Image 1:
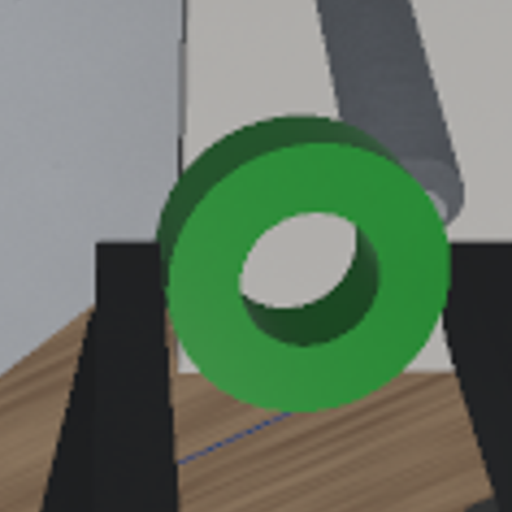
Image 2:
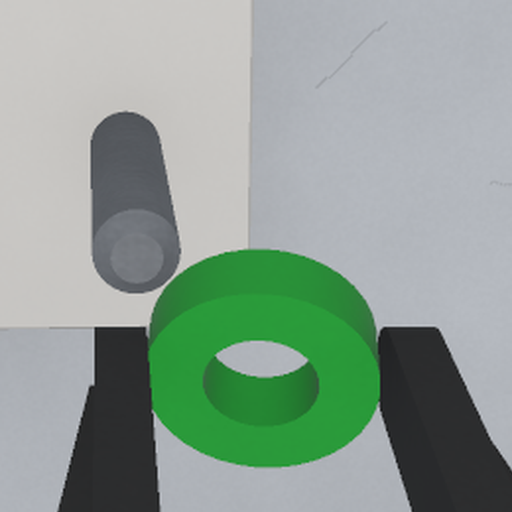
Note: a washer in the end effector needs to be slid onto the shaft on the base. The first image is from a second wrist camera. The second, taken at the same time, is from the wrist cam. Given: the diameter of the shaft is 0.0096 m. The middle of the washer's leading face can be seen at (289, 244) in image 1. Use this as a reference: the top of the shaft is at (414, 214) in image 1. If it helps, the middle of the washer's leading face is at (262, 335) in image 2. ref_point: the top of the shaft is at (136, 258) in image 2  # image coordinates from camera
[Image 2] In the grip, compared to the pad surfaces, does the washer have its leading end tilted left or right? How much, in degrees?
7 degrees right

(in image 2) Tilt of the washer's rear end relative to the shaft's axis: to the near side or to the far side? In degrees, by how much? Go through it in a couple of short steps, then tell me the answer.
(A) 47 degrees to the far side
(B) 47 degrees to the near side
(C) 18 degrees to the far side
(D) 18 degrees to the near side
If it were straight, the washer would be seen about 24° from end-on
It's seen about 42° from end-on
Its rear end leans 42 - 24 = 18° to the far side, so its leading end points to the near side
=> C

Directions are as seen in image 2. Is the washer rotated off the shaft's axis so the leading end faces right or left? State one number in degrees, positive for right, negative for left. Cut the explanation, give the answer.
11

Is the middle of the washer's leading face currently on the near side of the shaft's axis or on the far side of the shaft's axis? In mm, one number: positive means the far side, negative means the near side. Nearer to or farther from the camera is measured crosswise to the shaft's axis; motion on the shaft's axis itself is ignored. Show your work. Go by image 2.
Image 2: leading end at (262, 335), shaft at (136, 258)
Image 1: leading end at (289, 244), shaft at (414, 214)
Let g be the gap along the axis, d the offset away from image 2's camera, and s the offset to the right in image 2
s ≈ 11.1 mm
In image 2 it looks 8.9 mm out along the axis: 0.35 g + 0.93 d - 0.1 s = 8.9
In image 1 it looks 0.3 mm out along the axis: 0.68 g - 0.74 d - 0.05 s = 0.3
Solving: g = 9.2 mm, d = 7.3 mm
=> 7.3
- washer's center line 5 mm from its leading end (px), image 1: (304, 270)
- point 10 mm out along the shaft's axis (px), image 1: (434, 294)
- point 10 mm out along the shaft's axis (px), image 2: (140, 293)
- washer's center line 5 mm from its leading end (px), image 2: (261, 370)
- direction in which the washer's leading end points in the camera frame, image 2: [0.13, -0.52, 0.84]
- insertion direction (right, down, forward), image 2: [0.00, -0.22, 0.97]
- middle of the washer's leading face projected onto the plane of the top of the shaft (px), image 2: (251, 300)
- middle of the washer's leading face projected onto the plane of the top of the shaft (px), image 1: (278, 171)

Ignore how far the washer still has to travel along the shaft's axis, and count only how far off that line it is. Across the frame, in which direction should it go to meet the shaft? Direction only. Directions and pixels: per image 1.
right

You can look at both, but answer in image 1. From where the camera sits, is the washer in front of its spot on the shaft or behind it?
in front

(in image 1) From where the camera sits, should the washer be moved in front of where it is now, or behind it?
behind
